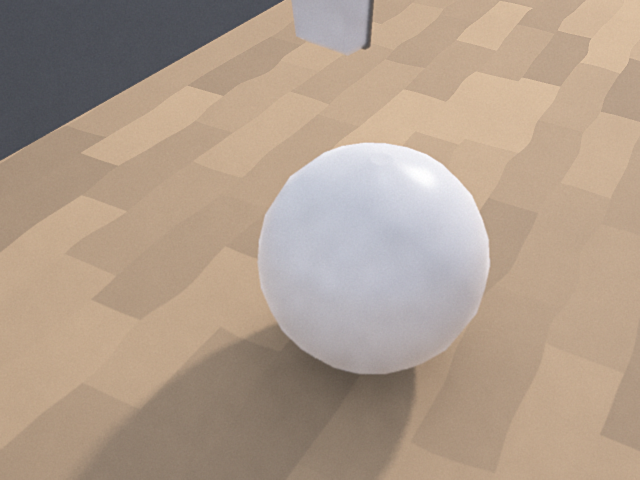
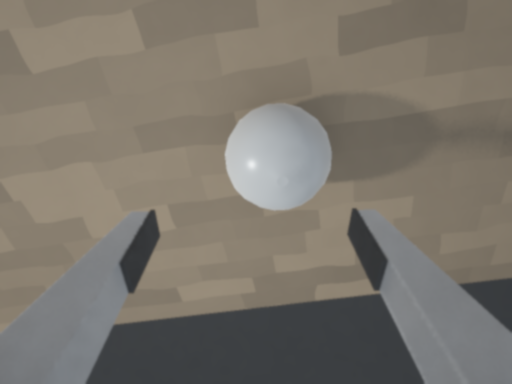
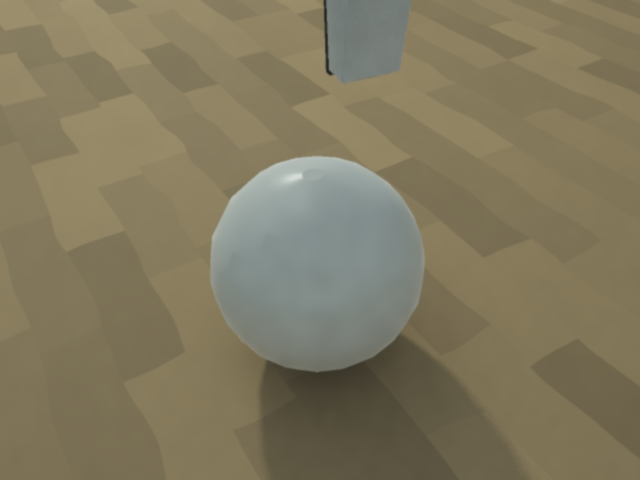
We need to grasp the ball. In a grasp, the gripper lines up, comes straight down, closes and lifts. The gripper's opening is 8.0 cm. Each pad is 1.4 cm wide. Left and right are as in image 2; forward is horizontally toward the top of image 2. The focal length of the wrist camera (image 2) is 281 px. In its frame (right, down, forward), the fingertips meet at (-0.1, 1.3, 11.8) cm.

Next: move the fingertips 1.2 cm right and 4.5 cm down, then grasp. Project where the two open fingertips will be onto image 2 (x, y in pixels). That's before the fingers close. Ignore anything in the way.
(202, 175) and (345, 174)

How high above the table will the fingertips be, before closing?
6.6 cm

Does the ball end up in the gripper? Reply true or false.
false
